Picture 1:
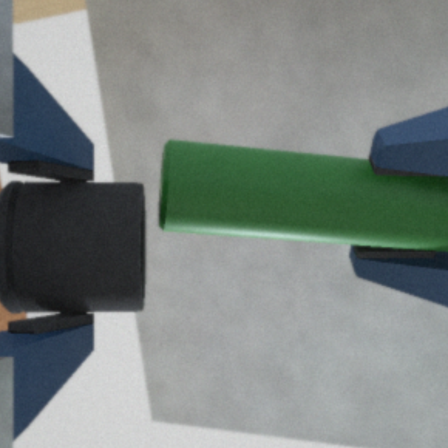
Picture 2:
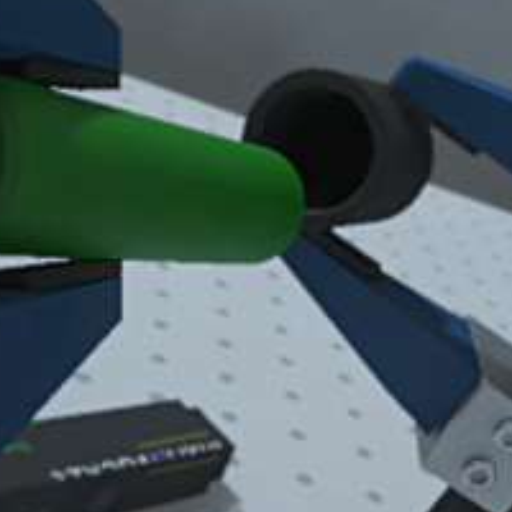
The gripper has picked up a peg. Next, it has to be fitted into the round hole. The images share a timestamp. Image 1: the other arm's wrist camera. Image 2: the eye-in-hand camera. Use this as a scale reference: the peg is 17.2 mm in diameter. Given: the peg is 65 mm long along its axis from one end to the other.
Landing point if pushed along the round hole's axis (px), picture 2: (261, 205)
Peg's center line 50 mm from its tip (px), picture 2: (39, 173)
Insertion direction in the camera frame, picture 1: [-0.99, 0.00, -0.15]
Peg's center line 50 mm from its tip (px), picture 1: (411, 206)
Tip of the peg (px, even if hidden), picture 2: (251, 206)
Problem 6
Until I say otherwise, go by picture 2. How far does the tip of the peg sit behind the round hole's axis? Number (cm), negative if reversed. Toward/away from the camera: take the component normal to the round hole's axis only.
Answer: +0.83
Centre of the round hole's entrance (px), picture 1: (143, 247)
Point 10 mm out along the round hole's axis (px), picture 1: (198, 247)
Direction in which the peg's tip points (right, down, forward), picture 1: [-0.98, -0.07, -0.21]
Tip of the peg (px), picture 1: (161, 185)
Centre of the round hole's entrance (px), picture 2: (313, 148)
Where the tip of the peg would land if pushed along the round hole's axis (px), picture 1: (143, 184)
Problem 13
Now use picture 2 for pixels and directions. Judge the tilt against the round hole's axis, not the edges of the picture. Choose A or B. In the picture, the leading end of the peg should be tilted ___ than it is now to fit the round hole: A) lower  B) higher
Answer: B
